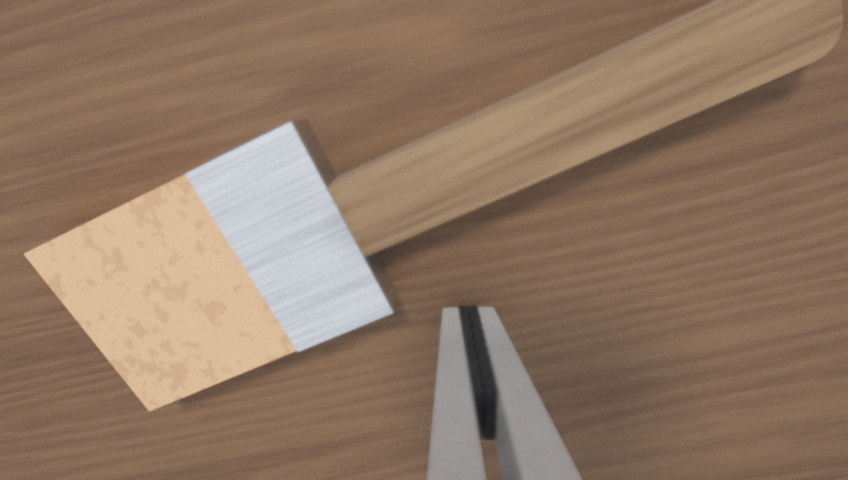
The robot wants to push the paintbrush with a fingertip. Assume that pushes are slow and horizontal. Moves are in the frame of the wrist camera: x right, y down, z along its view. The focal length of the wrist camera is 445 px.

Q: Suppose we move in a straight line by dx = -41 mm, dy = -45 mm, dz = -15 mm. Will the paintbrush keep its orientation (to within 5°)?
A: No.

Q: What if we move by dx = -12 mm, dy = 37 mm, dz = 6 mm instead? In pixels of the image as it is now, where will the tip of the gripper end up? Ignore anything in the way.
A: [422, 454]
